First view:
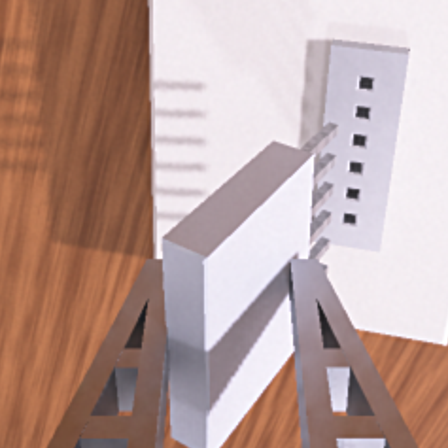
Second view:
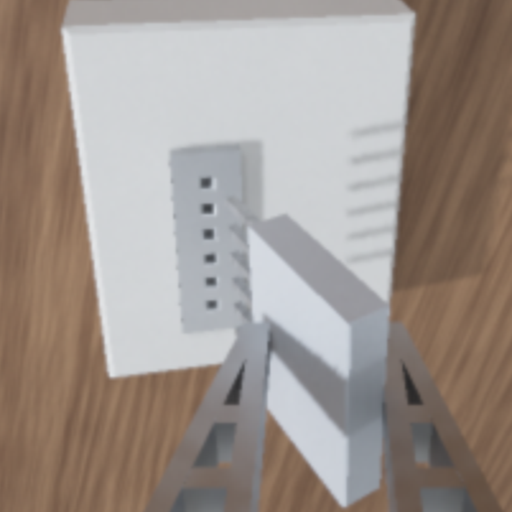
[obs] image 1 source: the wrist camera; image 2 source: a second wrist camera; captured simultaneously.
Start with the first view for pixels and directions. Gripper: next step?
Tilt the grasped part's tail end 20° to the right, pivoting on its leading end. Shift the grasped part 3 mm to the right and 3 mm toward the viewer. Then guide it straight in.
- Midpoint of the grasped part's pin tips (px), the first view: (328, 201)
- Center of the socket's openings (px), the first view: (357, 155)
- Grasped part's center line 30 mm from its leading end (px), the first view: (216, 324)
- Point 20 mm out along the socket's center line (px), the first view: (345, 233)
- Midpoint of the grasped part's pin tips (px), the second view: (234, 268)
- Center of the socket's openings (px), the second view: (210, 247)
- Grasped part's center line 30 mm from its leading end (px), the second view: (338, 383)
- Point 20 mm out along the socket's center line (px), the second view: (221, 322)
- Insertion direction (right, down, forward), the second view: [-0.22, -0.46, 0.86]
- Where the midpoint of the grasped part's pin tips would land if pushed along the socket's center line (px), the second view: (228, 234)
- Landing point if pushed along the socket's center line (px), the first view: (335, 164)
